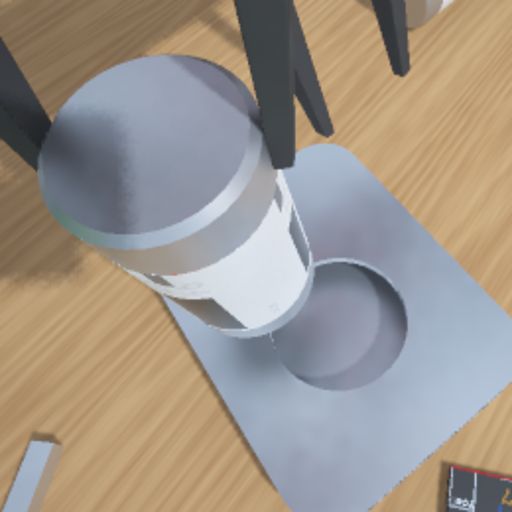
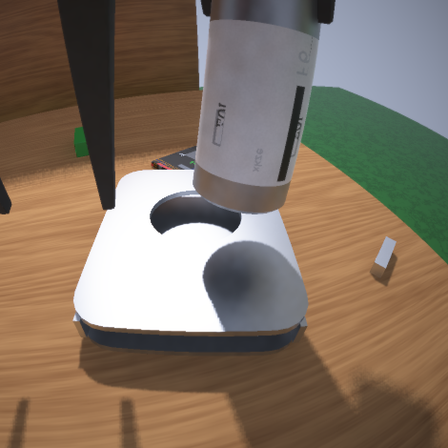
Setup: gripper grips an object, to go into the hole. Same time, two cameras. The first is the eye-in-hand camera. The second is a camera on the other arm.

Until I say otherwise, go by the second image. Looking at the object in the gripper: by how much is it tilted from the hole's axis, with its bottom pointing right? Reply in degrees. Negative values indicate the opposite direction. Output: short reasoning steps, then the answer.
Bottom at (238, 192)
50 mm back along its center line: (258, 80)
If it were straight, that would be at (244, 80)
The difference has a component of 14.7 px right
At about 2.54 px/mm, that's 14.7 / 2.54 = 5.8 mm
Its top leans asin(5.8 / 50) = 7° that way, so its bottom points left
So: -7

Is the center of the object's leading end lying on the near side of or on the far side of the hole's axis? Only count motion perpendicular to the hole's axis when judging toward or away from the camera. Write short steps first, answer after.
The second image: bottom at (238, 192), hole at (195, 213)
The first image: bottom at (252, 274), hole at (338, 319)
Let g be the gap along the axis, d the offset away from the second image's camera, and s the offset to the right in the second image
s ≈ 21.1 mm
In the second image it looks 9.7 mm out along the axis: 0.82 g + 0.57 d - 0.04 s = 9.7
In the first image it looks 17.3 mm out along the axis: 0.35 g - 0.83 d - 0.43 s = 17.3
Solving: g = 27.0 mm, d = -20.4 mm
So: Near side

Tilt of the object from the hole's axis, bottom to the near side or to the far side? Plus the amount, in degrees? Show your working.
If it were straight, the object would be seen about 59° from end-on
It's seen about 66° from end-on
Its top leans 66 - 59 = 7° to the far side, so its bottom points to the near side
So: Near side, 7 deg

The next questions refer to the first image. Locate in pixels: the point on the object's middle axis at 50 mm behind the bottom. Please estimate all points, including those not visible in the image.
(208, 217)

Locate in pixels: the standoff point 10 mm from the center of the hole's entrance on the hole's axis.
(338, 309)

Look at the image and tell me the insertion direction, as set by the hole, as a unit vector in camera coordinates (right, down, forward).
[0.00, 0.55, 0.83]

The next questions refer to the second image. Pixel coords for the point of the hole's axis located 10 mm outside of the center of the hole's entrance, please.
(195, 198)

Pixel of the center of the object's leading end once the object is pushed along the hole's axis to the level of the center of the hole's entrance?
(233, 239)

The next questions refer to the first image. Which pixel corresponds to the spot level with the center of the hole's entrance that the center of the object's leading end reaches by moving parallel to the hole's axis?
(263, 305)
